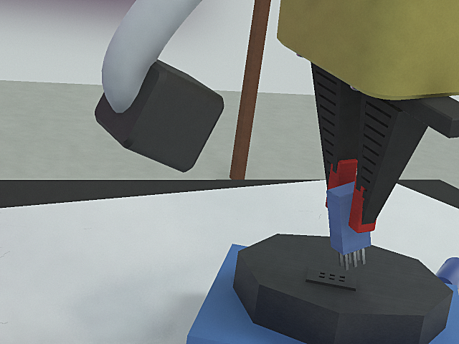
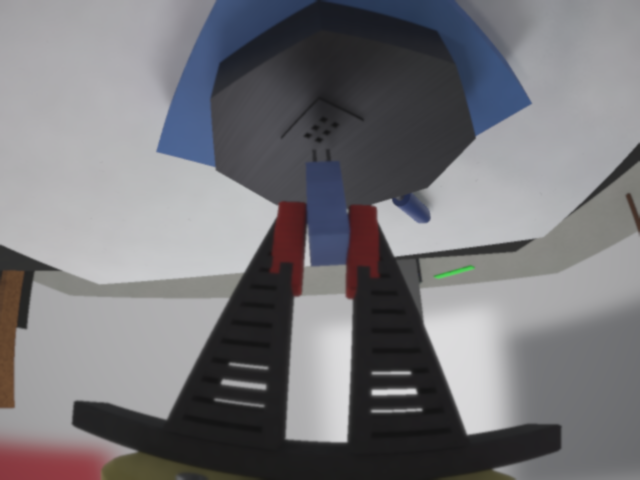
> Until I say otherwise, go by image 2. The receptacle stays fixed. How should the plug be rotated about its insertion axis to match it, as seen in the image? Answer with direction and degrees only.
clockwise 35 degrees
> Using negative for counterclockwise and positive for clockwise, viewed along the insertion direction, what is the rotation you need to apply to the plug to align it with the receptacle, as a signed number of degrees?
+35°
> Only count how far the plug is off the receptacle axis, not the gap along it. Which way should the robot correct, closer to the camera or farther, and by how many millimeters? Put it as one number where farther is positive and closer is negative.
-8 mm
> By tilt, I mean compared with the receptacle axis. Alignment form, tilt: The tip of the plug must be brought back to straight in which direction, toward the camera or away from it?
The tip must be brought back 16° toward the camera.
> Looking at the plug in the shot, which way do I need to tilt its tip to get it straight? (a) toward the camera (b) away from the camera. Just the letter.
a
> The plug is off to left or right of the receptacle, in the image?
Left
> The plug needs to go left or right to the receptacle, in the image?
Right
